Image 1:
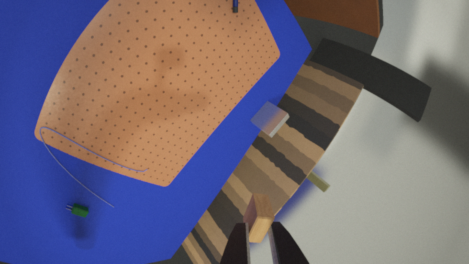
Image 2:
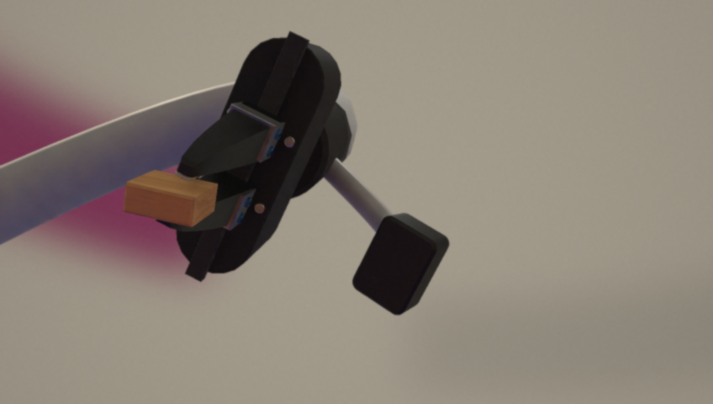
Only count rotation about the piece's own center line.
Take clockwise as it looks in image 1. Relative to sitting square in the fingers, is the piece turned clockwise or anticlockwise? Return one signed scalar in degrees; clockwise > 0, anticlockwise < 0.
15
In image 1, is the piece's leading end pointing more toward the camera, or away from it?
Away
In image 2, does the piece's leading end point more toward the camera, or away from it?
Toward
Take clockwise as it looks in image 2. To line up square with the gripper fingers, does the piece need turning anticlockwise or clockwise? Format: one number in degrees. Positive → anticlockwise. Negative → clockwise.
-15
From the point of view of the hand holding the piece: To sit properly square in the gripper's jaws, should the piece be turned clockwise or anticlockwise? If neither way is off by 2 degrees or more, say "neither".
Anticlockwise
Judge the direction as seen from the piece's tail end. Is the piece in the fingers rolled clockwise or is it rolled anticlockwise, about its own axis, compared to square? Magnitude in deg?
Clockwise, 15 degrees
